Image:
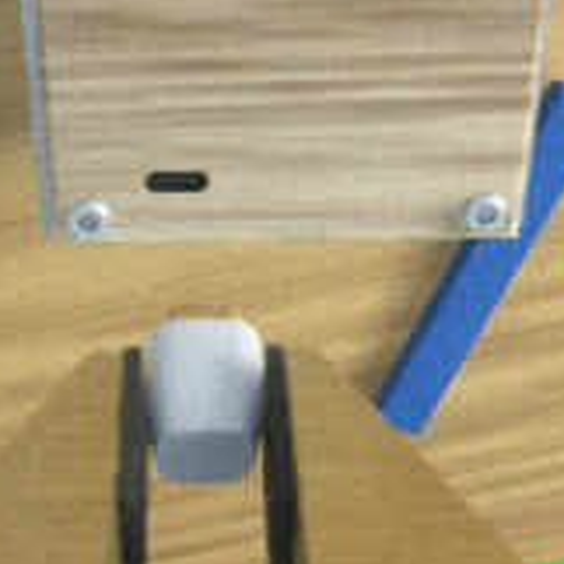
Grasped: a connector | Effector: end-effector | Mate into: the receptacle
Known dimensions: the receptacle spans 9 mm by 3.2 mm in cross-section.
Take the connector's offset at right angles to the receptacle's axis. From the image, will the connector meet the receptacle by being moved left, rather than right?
Yes
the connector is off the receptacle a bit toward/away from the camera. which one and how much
toward, 2.6 mm
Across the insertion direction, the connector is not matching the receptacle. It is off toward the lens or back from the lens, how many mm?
Toward the lens, 2.6 mm.
